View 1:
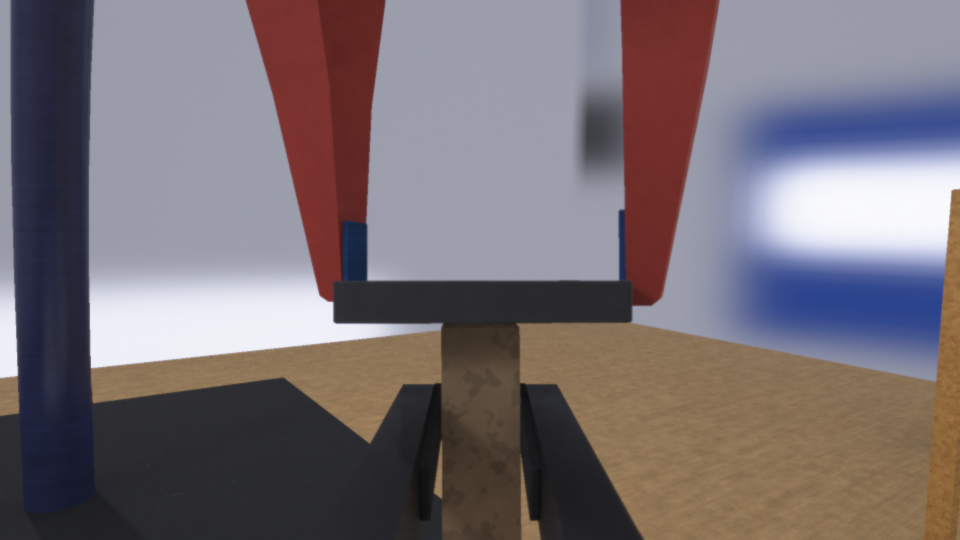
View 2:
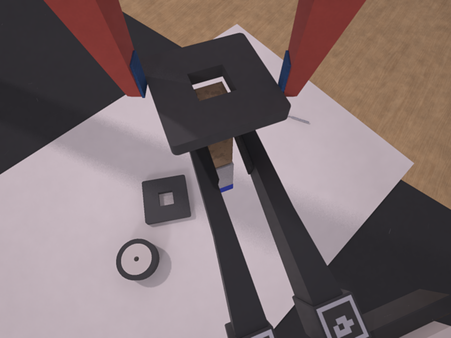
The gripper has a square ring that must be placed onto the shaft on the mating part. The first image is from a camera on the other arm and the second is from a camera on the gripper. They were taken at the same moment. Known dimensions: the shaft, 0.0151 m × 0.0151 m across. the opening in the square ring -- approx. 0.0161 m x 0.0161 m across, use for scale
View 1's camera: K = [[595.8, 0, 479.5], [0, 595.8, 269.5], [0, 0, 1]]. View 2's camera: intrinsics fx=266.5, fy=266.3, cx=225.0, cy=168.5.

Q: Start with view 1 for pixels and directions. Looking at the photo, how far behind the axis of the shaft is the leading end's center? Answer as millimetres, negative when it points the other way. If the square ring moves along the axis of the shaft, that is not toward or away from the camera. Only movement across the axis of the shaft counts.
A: +0.1
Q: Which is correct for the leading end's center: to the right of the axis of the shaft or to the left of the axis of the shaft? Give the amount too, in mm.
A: right, 0.1 mm
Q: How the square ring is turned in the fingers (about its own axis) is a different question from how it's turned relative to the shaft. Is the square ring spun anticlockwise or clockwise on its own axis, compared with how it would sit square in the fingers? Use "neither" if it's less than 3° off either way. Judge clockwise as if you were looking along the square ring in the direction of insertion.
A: anticlockwise
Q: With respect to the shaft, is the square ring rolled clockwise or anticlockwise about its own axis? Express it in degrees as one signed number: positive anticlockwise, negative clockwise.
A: 0
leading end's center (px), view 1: [479, 314]
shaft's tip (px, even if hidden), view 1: [479, 317]
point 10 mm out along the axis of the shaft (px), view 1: [478, 268]
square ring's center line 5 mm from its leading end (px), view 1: [479, 290]
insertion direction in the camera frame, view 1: [0.01, 1.00, -0.01]
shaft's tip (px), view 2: [212, 94]
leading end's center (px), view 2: [212, 93]
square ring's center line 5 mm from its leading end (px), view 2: [211, 85]
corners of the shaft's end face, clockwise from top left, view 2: [194, 89], [219, 81], [229, 100], [203, 108]
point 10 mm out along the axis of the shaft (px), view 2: [210, 77]
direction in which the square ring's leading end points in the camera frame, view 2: [0.00, 0.47, 0.88]
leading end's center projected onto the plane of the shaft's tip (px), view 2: [212, 94]
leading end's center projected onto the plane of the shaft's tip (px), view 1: [479, 317]
